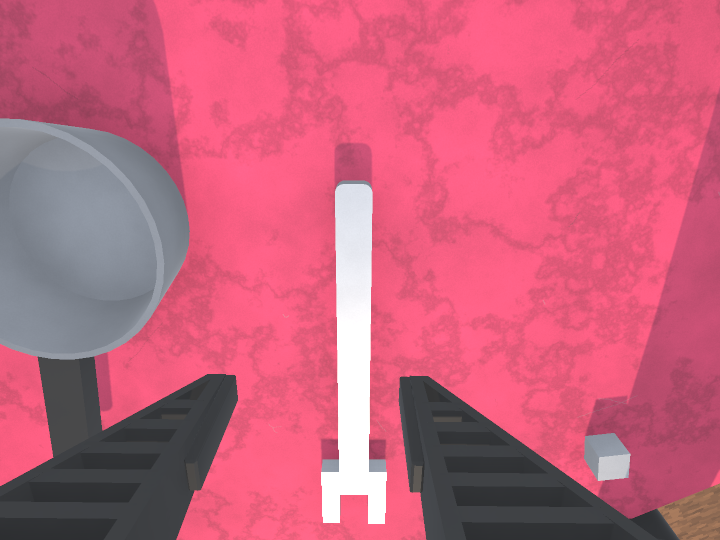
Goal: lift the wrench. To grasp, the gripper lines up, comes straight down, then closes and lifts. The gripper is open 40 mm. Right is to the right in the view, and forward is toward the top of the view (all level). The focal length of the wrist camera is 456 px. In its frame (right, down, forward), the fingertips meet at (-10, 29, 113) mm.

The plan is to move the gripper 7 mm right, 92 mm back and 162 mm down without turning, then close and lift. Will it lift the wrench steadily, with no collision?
Yes
